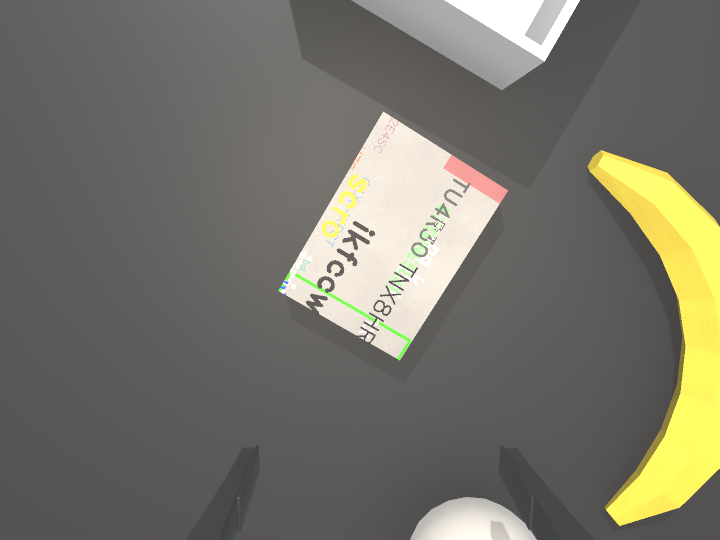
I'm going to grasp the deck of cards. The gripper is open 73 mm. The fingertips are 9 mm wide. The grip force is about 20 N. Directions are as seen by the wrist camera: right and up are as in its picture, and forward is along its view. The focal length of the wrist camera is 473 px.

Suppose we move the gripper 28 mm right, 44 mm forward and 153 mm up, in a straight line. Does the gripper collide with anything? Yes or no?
Yes

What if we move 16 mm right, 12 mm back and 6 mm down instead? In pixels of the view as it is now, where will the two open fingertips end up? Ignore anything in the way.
(309, 496) and (569, 496)

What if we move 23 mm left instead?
(184, 458) and (425, 459)

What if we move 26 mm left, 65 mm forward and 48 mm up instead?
(232, 289) and (398, 291)

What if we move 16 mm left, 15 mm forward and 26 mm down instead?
(221, 519) and (439, 518)

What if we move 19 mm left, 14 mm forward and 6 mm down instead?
(211, 458) and (430, 458)

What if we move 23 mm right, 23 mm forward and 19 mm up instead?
(340, 378) and (545, 379)

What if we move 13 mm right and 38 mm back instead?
(281, 528) and (607, 527)
